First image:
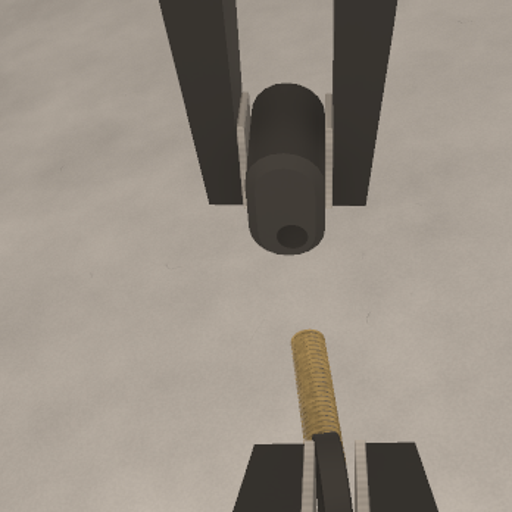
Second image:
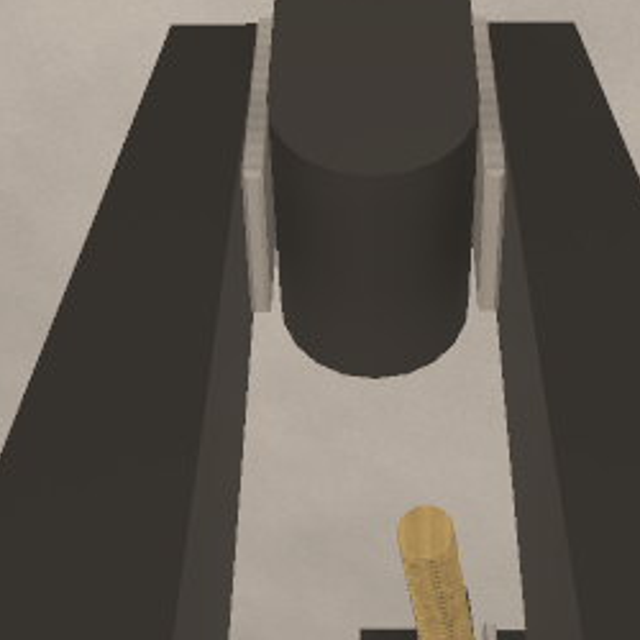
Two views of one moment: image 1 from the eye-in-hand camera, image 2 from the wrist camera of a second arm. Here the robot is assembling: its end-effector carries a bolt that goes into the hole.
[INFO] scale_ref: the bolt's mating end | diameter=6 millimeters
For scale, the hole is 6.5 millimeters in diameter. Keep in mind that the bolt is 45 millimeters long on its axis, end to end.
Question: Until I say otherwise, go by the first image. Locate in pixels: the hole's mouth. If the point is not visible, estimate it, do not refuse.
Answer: [292, 236]
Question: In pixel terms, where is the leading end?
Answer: [307, 340]
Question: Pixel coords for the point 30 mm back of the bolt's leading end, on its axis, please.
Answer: [330, 492]
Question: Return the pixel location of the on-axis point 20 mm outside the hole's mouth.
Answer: [289, 308]
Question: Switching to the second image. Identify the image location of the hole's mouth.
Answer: [385, 208]
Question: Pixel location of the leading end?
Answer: [425, 530]
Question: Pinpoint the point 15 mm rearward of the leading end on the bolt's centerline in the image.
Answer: [440, 610]
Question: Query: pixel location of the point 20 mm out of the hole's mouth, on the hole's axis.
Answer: [385, 343]
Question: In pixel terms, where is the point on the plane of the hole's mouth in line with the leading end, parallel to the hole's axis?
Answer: [431, 299]
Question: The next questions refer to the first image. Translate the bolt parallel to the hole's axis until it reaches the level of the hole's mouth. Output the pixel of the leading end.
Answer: [310, 198]
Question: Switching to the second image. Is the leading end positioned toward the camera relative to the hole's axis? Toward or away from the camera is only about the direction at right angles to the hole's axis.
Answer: yes
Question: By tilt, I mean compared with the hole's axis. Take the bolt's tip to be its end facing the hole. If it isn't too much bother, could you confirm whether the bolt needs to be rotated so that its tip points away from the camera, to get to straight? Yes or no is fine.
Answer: No
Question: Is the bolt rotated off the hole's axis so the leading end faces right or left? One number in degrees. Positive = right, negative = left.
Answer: -7
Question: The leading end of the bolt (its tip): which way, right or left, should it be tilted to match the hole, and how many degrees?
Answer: Right, 7°
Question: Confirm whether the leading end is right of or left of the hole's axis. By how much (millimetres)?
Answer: right, 4.2 mm
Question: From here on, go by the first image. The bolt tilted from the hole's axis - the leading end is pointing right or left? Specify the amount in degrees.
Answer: left, 7 degrees
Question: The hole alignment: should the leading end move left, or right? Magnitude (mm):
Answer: left, 3.4 mm
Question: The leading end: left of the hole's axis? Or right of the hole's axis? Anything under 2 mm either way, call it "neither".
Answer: right
